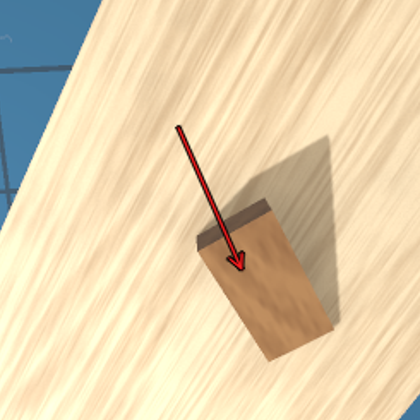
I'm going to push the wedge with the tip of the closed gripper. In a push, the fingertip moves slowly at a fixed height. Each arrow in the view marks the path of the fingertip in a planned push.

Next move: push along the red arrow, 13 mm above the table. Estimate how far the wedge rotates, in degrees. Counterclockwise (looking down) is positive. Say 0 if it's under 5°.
7
